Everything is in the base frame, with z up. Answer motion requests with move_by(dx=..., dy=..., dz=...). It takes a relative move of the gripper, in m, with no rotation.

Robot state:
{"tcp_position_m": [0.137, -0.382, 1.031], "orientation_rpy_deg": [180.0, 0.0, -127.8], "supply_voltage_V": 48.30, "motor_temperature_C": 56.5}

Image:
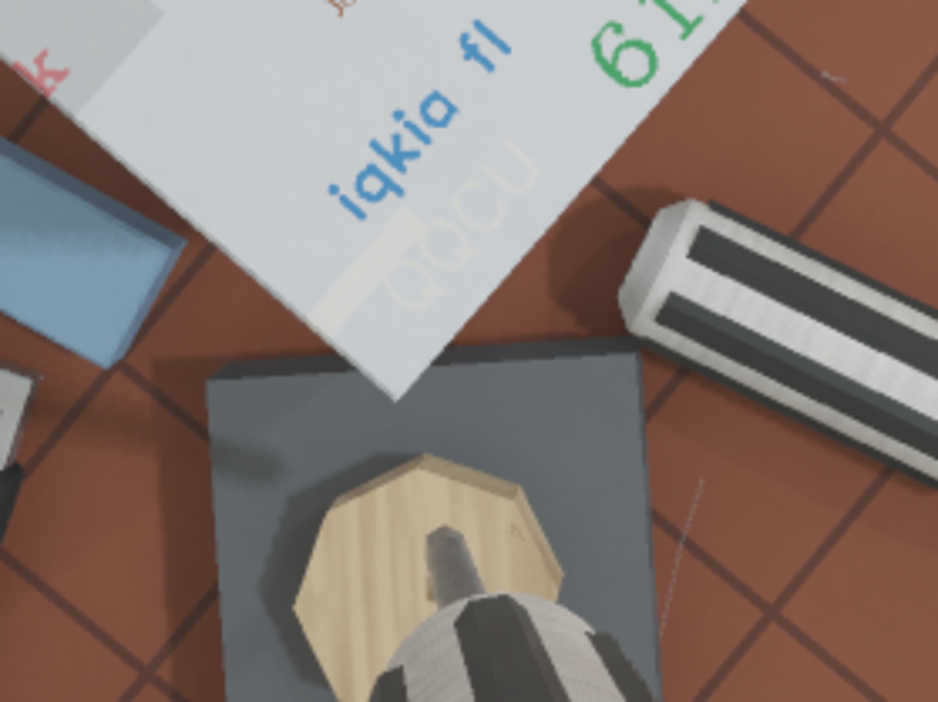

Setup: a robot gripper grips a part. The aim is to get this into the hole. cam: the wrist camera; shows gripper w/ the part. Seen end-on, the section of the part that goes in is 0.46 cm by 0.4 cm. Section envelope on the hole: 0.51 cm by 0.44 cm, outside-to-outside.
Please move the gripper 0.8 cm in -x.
move_by(dx=-0.008, dy=0.000, dz=0.000)
